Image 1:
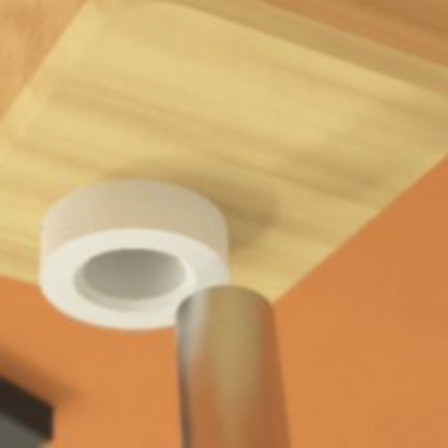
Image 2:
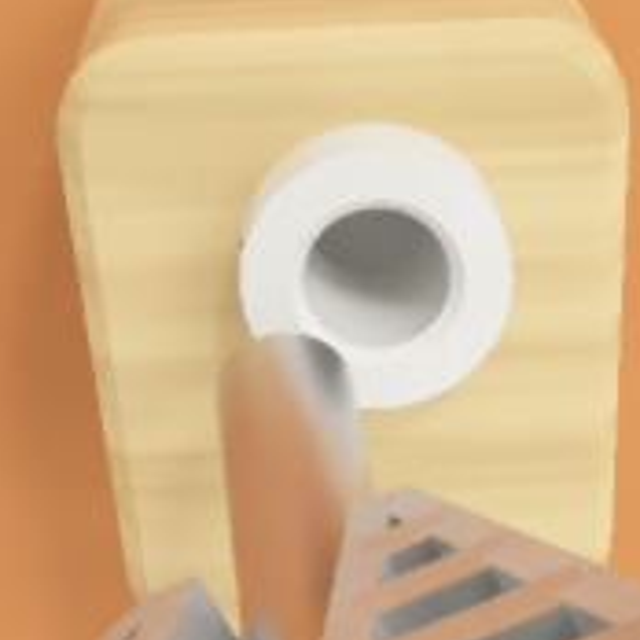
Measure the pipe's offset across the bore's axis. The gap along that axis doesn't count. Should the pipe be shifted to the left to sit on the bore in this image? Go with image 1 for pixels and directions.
Yes
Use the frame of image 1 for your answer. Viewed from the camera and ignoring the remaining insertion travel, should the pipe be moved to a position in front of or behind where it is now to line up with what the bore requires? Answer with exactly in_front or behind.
behind
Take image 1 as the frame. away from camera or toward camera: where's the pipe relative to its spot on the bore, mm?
toward camera, 1.3 mm
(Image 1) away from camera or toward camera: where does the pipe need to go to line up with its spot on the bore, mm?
away from camera, 1.3 mm
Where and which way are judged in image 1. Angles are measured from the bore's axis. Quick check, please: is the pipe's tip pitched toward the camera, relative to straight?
No
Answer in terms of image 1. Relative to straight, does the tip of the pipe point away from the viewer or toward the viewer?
away
